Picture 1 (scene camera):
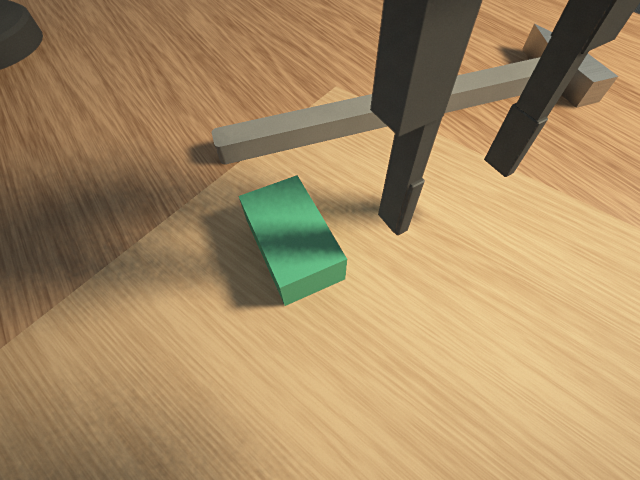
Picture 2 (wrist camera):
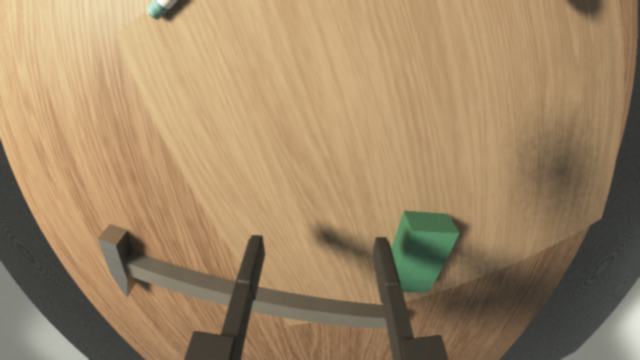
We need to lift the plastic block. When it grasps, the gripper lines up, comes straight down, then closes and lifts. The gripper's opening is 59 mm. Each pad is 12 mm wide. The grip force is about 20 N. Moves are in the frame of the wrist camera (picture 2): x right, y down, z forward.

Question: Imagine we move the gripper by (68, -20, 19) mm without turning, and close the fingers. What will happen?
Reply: The fingers miss it, and close on air.

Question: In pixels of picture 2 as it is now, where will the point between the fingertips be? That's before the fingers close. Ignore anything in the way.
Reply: (428, 204)

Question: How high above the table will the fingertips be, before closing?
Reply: 9 mm

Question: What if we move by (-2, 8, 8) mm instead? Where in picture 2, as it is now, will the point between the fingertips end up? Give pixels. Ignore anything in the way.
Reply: (315, 256)

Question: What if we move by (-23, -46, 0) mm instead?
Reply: (275, 160)
